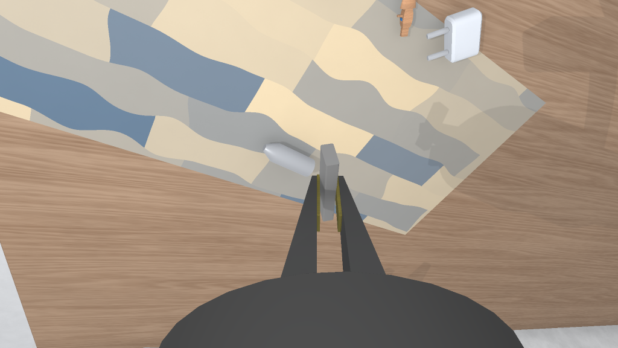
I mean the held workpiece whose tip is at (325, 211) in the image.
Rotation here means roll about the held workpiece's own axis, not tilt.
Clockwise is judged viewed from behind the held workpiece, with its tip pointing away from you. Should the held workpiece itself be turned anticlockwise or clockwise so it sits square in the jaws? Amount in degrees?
12° clockwise
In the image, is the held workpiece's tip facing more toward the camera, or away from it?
Away
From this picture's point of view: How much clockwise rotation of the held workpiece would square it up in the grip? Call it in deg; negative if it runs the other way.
12
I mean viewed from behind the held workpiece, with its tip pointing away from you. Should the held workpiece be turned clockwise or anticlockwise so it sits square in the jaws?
Clockwise
